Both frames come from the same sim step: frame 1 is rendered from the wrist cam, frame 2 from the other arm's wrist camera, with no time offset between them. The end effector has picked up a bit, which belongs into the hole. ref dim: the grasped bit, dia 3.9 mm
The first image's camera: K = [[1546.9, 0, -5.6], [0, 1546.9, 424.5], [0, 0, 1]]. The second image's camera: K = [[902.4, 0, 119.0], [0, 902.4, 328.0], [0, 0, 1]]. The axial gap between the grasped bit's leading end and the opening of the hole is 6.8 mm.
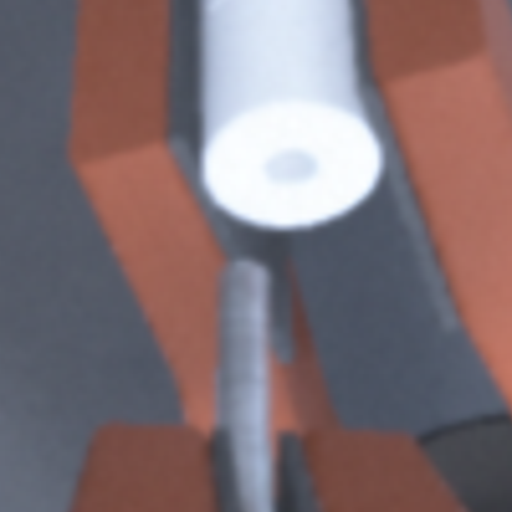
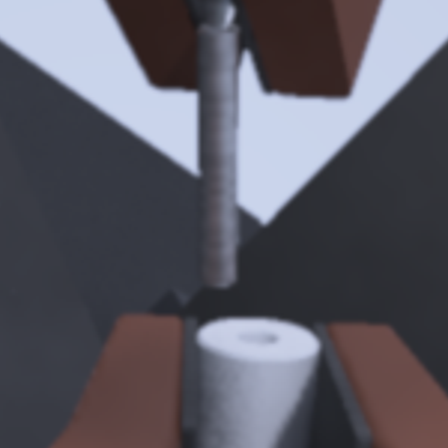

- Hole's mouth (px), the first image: (290, 170)
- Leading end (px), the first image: (242, 272)
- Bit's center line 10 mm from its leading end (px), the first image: (242, 388)
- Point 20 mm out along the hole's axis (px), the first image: (300, 382)
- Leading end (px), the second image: (217, 281)
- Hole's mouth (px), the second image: (257, 336)
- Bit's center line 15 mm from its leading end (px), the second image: (217, 137)
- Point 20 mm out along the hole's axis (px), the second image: (270, 149)
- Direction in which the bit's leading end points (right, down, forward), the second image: [0.04, 0.90, 0.44]
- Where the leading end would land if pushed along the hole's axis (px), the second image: (213, 342)
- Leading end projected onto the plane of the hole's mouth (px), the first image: (240, 206)
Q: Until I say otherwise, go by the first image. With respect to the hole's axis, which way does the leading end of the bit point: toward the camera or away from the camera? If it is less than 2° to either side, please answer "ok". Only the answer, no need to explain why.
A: Toward
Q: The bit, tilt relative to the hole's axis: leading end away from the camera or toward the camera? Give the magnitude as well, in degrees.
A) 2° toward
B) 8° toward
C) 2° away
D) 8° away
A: B
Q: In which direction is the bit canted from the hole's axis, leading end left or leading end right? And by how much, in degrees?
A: Right, 1°
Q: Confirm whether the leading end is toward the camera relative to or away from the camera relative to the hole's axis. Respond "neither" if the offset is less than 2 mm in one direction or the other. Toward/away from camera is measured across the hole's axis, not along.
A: Away
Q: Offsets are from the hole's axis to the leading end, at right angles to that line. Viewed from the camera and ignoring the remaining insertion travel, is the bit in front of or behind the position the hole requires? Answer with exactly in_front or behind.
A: behind
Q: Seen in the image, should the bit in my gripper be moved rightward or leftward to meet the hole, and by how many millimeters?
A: Rightward, 3.9 mm
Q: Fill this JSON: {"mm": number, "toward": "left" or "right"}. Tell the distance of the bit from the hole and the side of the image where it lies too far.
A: {"mm": 3.9, "toward": "left"}
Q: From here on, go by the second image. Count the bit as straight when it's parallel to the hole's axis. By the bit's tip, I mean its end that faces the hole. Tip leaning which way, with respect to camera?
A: Away from the camera.
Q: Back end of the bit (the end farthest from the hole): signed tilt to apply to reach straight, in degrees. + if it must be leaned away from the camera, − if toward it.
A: 8°
